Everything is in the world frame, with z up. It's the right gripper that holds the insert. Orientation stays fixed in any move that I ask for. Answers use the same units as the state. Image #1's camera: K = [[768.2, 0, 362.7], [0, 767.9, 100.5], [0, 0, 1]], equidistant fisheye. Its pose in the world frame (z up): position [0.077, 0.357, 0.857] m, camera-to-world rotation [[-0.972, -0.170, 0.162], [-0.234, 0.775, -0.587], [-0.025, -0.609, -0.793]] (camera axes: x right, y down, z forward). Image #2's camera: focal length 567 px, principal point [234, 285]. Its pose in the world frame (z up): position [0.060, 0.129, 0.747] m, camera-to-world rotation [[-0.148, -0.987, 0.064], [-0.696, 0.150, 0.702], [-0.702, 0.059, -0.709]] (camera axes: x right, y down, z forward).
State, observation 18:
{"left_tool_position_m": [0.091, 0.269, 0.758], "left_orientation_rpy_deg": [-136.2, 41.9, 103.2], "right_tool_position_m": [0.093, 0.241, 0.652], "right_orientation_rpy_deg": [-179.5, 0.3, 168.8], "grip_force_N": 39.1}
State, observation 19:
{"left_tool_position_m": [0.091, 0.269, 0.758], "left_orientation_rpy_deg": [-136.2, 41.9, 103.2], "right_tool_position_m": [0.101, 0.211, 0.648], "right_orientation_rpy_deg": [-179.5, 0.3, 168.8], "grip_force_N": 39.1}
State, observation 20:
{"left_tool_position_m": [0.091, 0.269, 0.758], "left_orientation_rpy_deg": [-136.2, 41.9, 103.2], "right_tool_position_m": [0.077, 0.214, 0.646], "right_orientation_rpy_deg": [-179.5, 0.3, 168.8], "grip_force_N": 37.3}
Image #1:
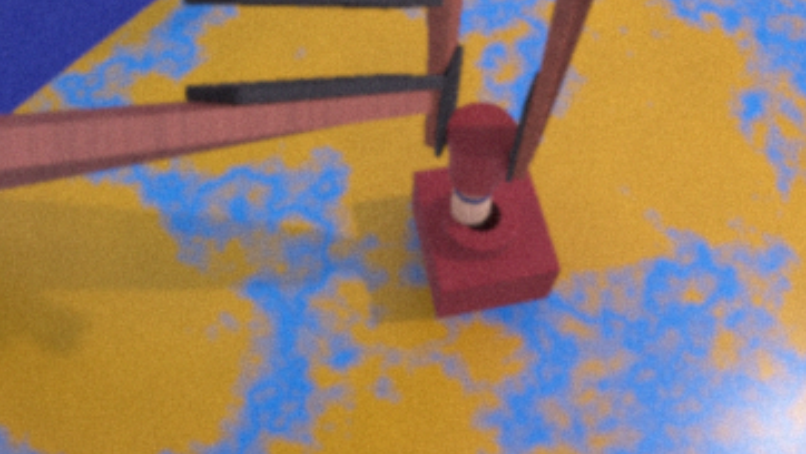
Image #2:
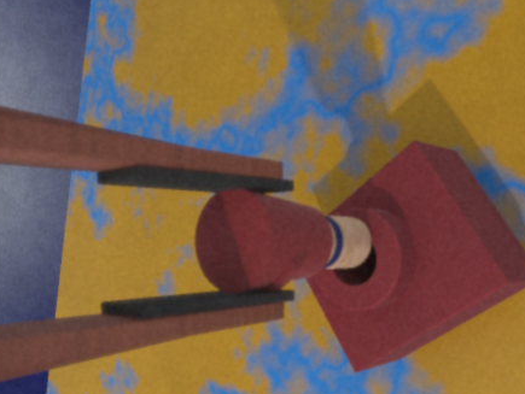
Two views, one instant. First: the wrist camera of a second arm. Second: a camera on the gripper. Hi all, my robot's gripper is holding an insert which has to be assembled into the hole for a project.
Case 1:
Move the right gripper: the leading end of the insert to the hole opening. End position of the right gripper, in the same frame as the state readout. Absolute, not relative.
[0.072, 0.215, 0.645]
